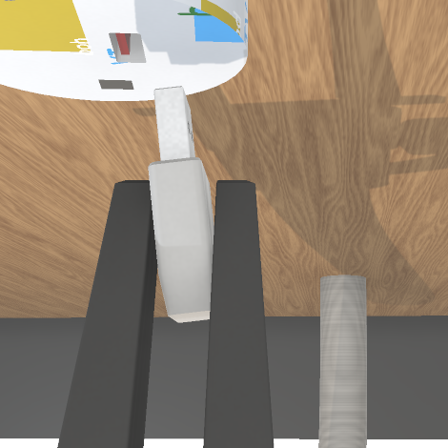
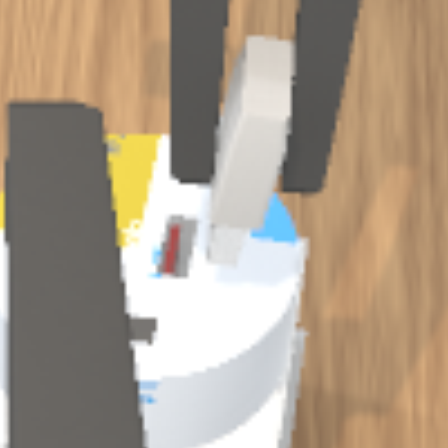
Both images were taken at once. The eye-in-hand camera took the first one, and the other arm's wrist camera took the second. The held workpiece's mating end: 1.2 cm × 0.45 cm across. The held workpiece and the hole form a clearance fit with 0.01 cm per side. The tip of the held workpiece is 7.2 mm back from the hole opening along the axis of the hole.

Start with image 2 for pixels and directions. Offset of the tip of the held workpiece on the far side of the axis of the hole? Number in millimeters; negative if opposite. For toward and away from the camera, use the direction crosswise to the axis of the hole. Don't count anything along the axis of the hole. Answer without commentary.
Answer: -3.3
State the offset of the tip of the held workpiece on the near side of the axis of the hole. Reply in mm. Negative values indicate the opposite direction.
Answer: 3.3
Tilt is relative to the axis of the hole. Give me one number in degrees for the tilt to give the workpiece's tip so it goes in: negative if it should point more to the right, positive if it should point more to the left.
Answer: -7°
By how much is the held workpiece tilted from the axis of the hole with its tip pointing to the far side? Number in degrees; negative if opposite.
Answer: 1
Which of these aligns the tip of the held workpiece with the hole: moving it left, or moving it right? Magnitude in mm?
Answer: 6.7 mm left
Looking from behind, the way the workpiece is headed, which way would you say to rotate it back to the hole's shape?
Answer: Clockwise.
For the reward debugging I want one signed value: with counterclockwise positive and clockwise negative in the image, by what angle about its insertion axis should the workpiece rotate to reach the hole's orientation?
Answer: -4°
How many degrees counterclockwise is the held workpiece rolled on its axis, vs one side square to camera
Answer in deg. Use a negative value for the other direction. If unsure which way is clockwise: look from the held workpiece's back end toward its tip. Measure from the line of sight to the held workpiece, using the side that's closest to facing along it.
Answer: 8
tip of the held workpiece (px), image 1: (172, 99)
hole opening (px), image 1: (128, 48)
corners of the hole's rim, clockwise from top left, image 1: (108, 32), (140, 33), (146, 63), (116, 62)
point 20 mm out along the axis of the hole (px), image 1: (124, 173)
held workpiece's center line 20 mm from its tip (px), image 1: (185, 222)
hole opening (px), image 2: (177, 246)
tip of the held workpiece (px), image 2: (223, 235)
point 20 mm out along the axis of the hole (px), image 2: (183, 157)
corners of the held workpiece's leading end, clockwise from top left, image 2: (211, 202), (240, 207), (235, 268), (205, 263)
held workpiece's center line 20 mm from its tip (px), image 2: (248, 147)
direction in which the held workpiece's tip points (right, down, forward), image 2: [-0.09, 0.63, 0.77]
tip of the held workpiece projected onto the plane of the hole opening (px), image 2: (220, 266)
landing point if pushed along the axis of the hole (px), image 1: (173, 56)
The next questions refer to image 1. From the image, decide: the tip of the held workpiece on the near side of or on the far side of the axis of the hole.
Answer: far side
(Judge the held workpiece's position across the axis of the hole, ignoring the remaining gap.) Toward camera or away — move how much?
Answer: 2.2 mm toward the camera.
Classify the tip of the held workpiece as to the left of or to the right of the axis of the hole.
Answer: right
